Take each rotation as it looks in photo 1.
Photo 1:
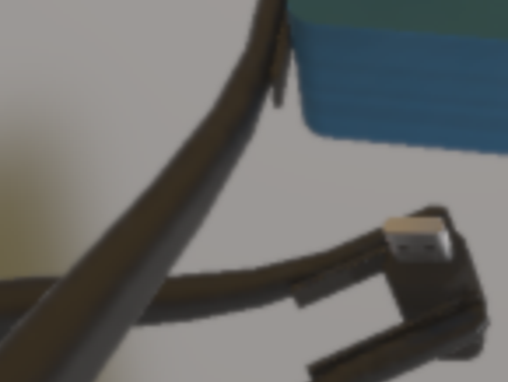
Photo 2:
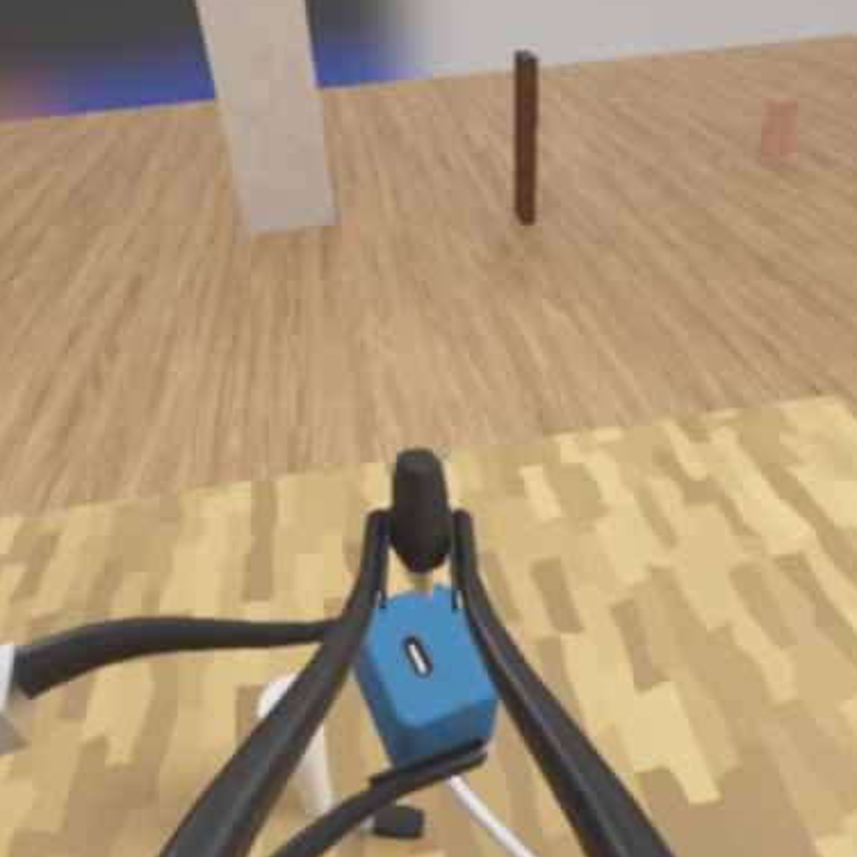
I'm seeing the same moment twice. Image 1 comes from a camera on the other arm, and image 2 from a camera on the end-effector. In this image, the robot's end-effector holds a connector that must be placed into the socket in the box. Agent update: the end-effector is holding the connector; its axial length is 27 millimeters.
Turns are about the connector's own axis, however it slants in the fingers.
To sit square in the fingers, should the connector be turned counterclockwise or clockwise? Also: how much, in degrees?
25.7° counterclockwise
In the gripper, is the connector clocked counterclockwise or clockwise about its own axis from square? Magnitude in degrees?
25.7° clockwise
